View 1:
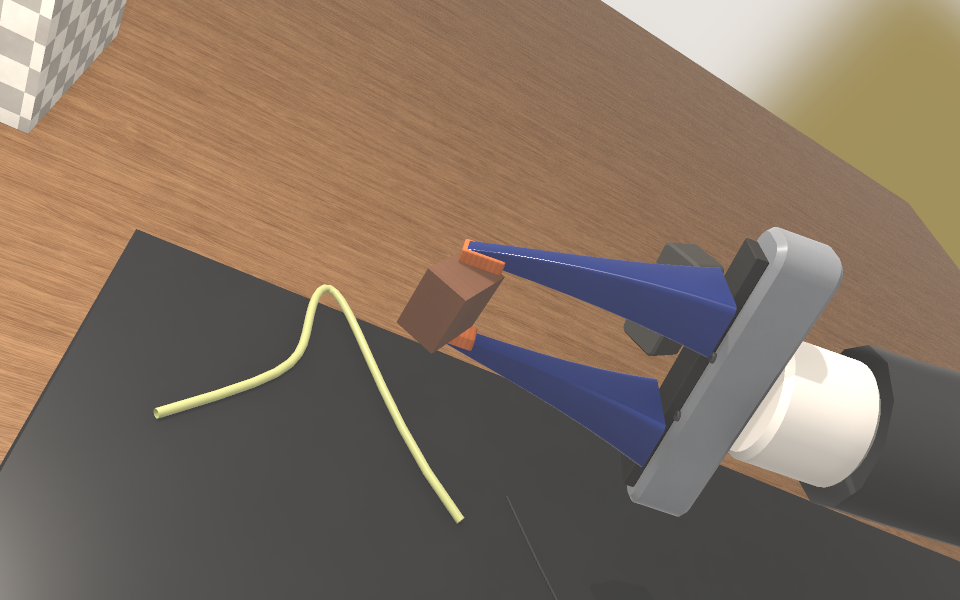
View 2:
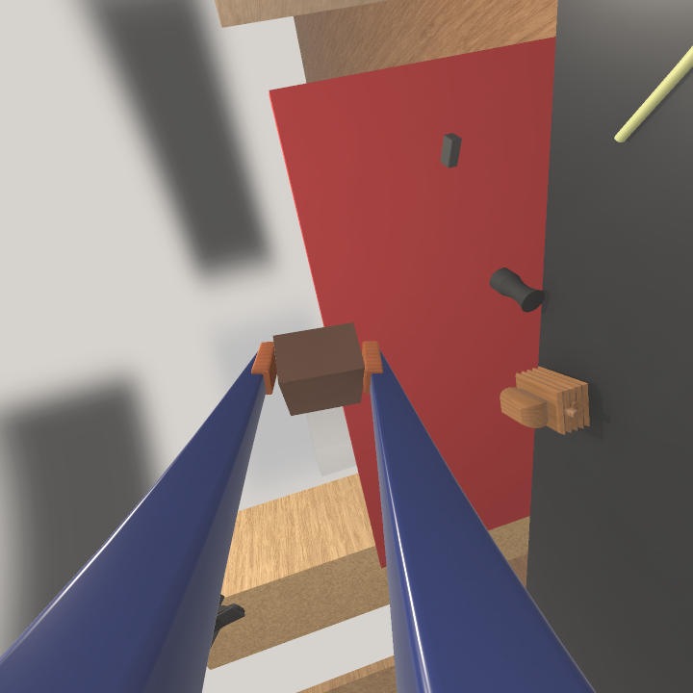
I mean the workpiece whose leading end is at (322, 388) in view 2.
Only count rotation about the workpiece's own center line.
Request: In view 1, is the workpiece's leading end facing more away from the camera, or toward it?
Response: toward

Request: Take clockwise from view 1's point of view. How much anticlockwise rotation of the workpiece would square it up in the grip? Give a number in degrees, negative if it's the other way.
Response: 11.0

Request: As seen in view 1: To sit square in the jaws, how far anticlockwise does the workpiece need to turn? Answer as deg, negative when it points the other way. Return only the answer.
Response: 11.0

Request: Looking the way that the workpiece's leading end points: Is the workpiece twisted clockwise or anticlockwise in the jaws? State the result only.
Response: anticlockwise
